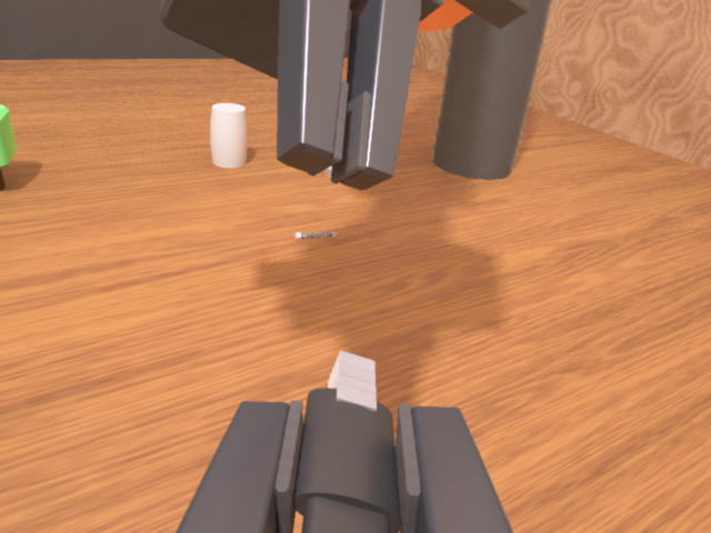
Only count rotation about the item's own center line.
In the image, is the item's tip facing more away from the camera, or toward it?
Away

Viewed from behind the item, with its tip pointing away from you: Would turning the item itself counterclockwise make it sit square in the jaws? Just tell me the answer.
Yes

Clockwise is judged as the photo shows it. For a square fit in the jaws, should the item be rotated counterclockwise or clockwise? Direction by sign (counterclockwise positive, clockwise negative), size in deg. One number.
17.9
